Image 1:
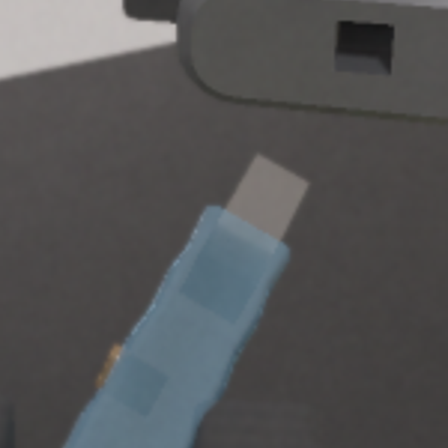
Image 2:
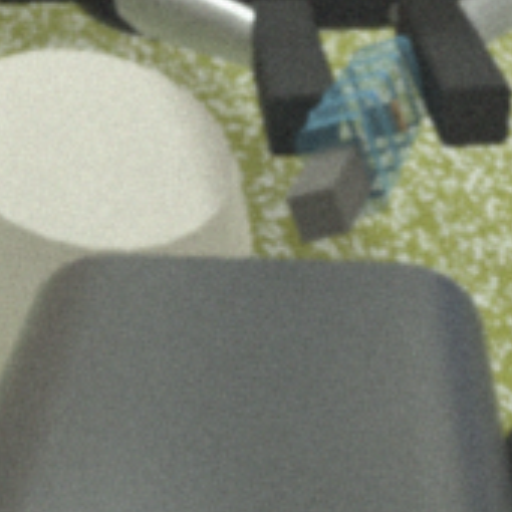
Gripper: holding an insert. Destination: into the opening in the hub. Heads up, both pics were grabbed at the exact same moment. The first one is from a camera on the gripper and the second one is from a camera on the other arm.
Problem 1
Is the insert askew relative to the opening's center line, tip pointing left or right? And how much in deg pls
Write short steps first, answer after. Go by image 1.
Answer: Tip at (273, 186)
30 mm back along its center line: (159, 395)
If it were straight, that would be at (231, 386)
The difference has a component of 71.3 px left
At about 12.19 px/mm, that's 71.3 / 12.19 = 5.8 mm
Its tail end leans asin(5.8 / 30) = 11° that way, so its tip points right
Answer: right, 11°
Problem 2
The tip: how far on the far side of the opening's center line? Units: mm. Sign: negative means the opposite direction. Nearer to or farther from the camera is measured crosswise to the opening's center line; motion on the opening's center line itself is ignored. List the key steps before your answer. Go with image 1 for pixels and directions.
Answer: Image 1: tip at (273, 186), opening at (363, 48)
Image 2: tip at (317, 215), opening at (227, 324)
Let g be the gap along the axis, d the offset away from image 1's camera, and s the offset to the right in image 1
s ≈ -7.3 mm
In image 1 it looks 15.2 mm out along the axis: 0.44 g + 0.9 d + 0.05 s = 15.2
In image 2 it looks 13.1 mm out along the axis: 0.57 g - 0.8 d - 0.18 s = 13.1
Solving: g = 26.7 mm, d = 4.3 mm
Answer: +4.3
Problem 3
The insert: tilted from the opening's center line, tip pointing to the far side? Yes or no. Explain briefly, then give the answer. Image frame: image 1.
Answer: Tip at (273, 186)
30 mm back along its center line: (159, 395)
If it were straight, that would be at (231, 386)
The difference has a component of 30.2 px to the far side
At about 9.46 px/mm, that's 30.2 / 9.46 = 3.2 mm
Its tail end leans asin(3.2 / 30) = 6° that way, so its tip points to the near side
Answer: no
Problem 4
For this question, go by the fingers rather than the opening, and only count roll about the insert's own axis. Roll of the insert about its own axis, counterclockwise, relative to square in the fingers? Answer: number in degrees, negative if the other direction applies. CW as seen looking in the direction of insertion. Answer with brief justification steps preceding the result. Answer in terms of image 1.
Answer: Across its tip, its midline runs from (247, 172) to (299, 201)
Square in the fingers, that would run from (246, 179) to (301, 194)
So it's rolled about 19° clockwise
Answer: -19
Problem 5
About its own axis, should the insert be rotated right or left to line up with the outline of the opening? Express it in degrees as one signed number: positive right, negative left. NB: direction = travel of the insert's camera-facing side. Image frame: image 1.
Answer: -21
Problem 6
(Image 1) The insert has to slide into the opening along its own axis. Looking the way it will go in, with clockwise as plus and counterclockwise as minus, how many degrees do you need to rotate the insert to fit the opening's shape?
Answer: -21°
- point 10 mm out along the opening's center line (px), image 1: (359, 87)
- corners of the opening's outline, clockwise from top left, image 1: (336, 20), (394, 25), (390, 76), (333, 70)
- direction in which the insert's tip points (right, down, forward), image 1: [0.40, -0.44, 0.81]
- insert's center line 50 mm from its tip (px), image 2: (391, 81)
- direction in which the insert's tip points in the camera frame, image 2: [-0.23, 0.22, -0.95]
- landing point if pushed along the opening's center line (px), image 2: (310, 360)
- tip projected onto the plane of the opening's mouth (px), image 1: (298, 68)
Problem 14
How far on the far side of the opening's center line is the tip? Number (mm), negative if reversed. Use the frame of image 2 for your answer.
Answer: +3.0
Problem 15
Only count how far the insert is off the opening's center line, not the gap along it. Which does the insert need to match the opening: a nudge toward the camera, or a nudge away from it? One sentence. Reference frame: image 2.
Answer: It needs a nudge toward the camera.
